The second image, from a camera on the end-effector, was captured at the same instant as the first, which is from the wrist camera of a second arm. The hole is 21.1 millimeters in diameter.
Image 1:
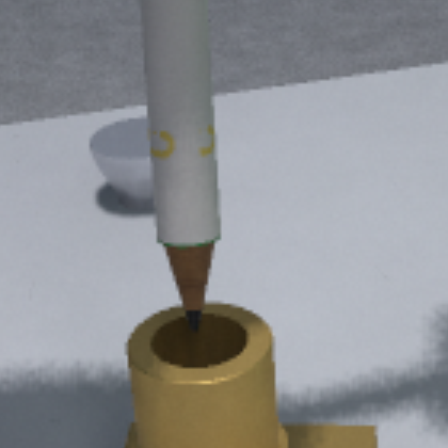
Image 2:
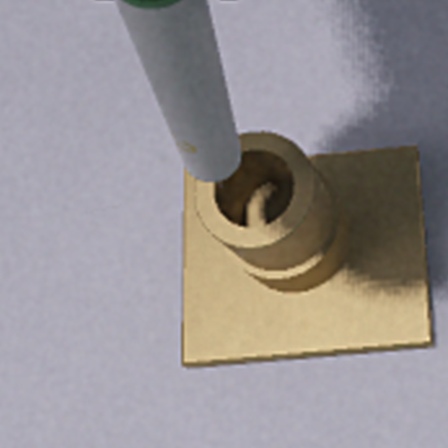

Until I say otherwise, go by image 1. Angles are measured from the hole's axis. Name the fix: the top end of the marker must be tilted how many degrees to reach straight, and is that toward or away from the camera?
10 degrees toward the camera

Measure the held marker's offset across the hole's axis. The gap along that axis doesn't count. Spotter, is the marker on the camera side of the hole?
Yes
